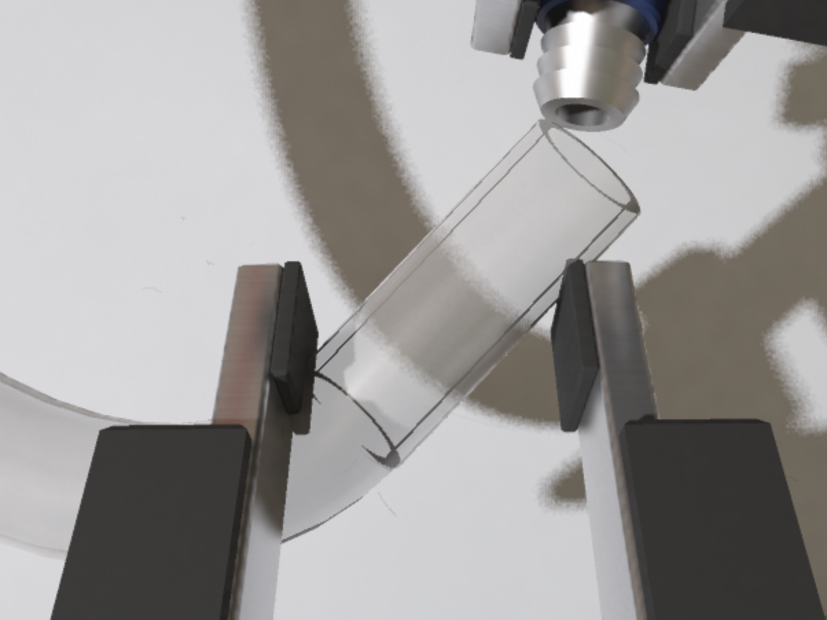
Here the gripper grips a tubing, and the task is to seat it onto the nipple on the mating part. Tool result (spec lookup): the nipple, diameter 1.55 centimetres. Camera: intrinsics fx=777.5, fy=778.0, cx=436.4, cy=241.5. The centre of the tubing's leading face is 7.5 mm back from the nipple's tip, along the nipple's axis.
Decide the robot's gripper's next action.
Tilt the tubing's tail end 34° right and 6° closer to the camera, pivoting on its leading end. Move the tubing 2.1 mm left. Then push it straight on.
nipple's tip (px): (581, 115)
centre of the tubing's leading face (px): (588, 166)
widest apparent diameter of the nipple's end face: 84 px
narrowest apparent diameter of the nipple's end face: 33 px
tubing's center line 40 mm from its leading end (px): (395, 369)
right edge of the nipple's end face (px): (624, 120)
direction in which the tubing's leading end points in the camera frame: [0.69, -0.72, 0.00]
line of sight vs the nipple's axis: 67°
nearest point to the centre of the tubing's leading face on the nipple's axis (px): (574, 163)
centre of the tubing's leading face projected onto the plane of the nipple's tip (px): (596, 118)
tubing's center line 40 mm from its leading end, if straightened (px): (544, 451)
